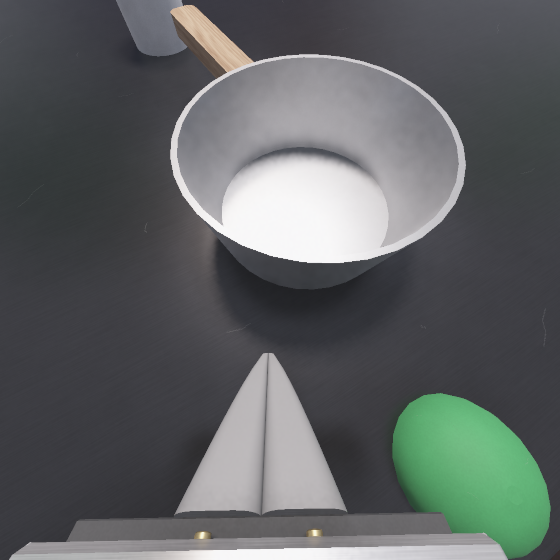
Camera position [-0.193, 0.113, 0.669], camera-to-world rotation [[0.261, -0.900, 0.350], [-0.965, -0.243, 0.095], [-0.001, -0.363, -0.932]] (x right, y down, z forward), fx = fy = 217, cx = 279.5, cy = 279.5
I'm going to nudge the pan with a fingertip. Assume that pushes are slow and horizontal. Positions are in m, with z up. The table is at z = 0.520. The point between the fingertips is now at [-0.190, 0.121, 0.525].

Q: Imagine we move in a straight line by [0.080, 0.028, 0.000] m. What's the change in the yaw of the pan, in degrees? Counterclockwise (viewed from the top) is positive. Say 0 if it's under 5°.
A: -10
